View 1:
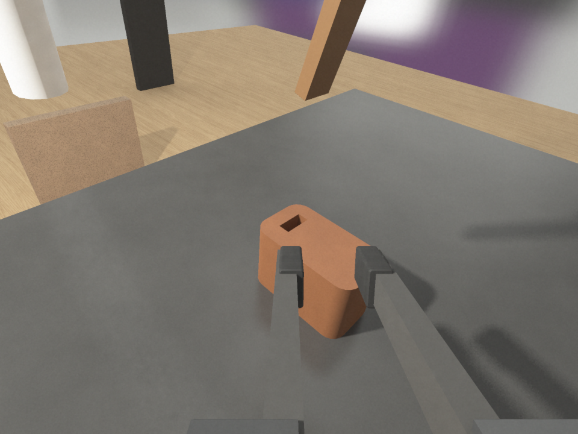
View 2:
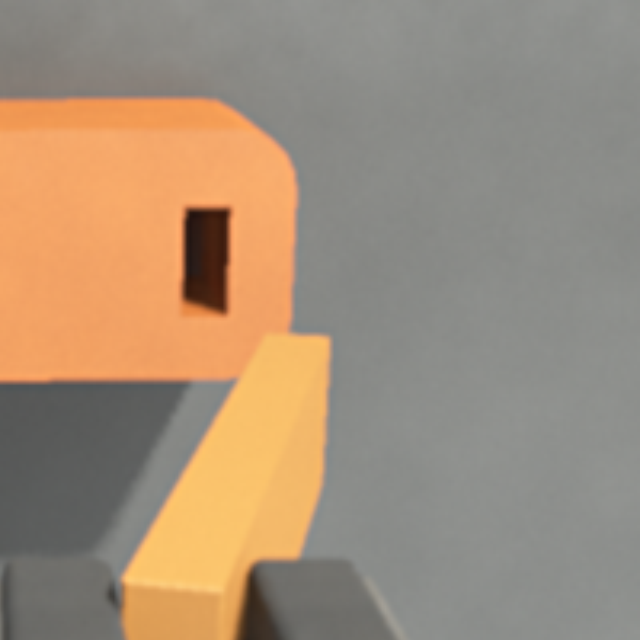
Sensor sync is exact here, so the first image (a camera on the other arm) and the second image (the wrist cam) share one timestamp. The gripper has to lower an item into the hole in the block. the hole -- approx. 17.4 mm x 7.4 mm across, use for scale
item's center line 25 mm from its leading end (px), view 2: (267, 470)
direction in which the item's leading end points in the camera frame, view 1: [-0.27, 0.61, 0.75]
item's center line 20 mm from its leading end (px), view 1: (327, 51)
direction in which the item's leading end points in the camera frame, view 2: [0.28, -0.25, 0.93]
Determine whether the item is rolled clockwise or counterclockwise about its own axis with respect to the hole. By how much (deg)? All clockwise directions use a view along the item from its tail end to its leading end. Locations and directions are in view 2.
0°
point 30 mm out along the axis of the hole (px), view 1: (298, 181)
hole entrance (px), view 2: (205, 262)
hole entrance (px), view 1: (293, 222)
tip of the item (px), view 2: (294, 408)
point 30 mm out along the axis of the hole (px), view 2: (233, 303)
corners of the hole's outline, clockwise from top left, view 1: (279, 225), (298, 214), (307, 219), (288, 232)
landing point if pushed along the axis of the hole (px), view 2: (205, 271)
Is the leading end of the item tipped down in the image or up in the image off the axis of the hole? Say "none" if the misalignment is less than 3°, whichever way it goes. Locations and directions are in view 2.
none
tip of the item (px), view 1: (311, 93)
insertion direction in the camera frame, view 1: [-0.09, 0.78, 0.63]
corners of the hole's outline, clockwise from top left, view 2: (183, 206), (231, 206), (227, 316), (180, 316)
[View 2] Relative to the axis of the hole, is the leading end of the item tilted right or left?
right
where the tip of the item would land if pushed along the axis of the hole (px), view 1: (295, 221)
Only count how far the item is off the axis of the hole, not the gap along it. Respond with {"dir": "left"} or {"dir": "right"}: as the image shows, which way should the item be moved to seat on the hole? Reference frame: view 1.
{"dir": "left"}
